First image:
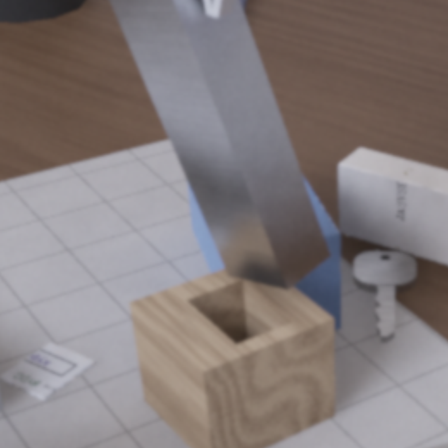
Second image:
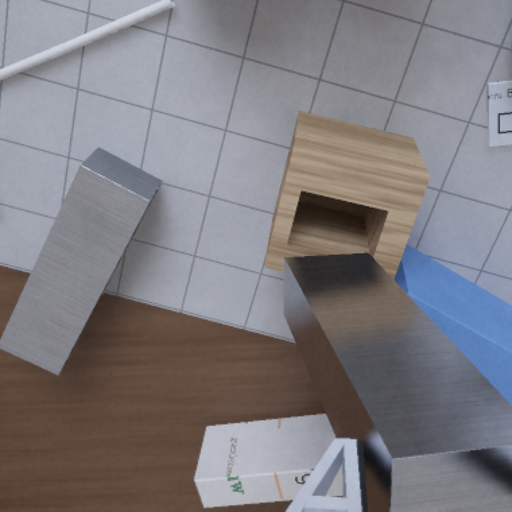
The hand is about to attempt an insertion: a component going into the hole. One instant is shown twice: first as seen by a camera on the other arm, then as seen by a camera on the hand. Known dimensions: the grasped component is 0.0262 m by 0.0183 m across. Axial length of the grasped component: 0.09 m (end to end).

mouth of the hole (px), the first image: [239, 310]
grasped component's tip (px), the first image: [279, 266]
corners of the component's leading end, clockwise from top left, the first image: [228, 276], [270, 243], [331, 256], [288, 290]
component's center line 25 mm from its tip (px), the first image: [249, 189]
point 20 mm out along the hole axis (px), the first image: [235, 250]
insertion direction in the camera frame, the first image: [-0.04, 0.77, 0.63]
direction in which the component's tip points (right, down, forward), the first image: [0.25, 0.77, 0.59]
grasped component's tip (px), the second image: [325, 283]
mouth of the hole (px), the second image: [336, 228]
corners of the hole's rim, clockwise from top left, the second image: [301, 190], [388, 210], [370, 264], [286, 245]
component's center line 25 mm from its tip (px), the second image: [349, 319]
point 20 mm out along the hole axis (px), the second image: [338, 261]
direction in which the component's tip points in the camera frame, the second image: [-0.19, -0.24, 0.95]
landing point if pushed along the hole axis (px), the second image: [325, 266]
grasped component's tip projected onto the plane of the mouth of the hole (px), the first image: [280, 294]

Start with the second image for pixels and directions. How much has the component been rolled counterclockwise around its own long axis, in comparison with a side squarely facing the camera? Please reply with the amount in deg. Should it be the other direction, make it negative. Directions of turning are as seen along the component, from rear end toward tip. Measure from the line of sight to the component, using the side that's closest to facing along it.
-32.1

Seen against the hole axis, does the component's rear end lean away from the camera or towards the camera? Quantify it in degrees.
8.8° towards

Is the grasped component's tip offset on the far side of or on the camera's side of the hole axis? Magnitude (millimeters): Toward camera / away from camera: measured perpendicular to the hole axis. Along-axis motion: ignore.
14 mm to the far side

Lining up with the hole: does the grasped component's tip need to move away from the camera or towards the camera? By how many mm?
14 mm towards

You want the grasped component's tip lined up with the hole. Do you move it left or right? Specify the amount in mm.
4 mm right

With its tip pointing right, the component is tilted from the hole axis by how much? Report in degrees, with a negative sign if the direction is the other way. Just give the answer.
-14.8

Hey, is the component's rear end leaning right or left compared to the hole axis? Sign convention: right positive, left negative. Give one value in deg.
14.8

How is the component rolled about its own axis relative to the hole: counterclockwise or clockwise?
counterclockwise

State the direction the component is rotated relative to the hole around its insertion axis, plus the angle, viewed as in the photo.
counterclockwise, 11.6°

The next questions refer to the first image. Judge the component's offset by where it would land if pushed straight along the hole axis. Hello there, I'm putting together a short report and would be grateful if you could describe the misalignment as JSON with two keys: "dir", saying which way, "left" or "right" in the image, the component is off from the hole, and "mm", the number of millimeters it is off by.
{"dir": "right", "mm": 12}

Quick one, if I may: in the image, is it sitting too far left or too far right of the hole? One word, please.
right
